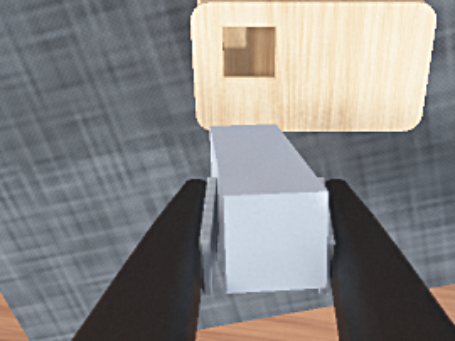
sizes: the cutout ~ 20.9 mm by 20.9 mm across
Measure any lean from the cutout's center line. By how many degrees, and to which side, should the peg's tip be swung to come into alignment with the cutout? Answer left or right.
5 degrees, right

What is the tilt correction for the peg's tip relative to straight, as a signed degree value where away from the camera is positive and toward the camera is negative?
-16°

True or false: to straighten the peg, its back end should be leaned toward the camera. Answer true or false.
false

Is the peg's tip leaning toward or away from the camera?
It's leaning away from the camera.
